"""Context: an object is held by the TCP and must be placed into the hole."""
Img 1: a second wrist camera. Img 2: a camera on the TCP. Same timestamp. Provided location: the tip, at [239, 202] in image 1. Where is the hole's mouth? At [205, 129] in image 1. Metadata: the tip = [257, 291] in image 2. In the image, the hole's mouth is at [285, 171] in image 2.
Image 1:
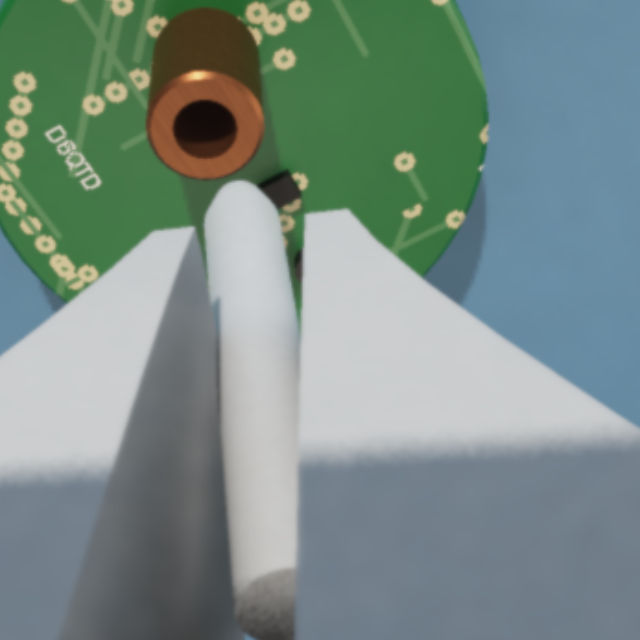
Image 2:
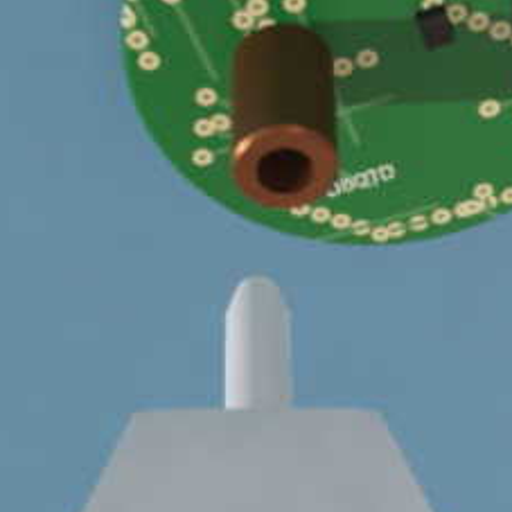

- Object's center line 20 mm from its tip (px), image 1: [263, 386]
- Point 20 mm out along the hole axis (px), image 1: [203, 265]
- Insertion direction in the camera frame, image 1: [-0.04, -0.58, 0.81]
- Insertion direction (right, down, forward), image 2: [-0.02, -0.81, 0.58]
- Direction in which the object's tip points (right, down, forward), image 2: [-0.02, -0.79, 0.62]
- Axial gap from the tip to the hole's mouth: 1.67 cm
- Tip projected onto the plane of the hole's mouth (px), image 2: [256, 145]
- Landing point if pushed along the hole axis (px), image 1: [235, 95]
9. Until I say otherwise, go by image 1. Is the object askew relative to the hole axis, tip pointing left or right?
Left
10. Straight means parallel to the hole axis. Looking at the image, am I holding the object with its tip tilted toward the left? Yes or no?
Yes
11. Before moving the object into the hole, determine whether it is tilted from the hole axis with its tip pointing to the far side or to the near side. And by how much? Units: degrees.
0 degrees
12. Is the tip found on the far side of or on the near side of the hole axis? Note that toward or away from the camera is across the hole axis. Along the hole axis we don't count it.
Near side
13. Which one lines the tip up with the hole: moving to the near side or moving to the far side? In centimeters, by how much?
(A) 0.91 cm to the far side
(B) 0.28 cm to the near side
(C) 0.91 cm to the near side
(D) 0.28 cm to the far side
D
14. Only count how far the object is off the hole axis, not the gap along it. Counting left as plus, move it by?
2.4 mm
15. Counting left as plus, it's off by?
-2.4 mm
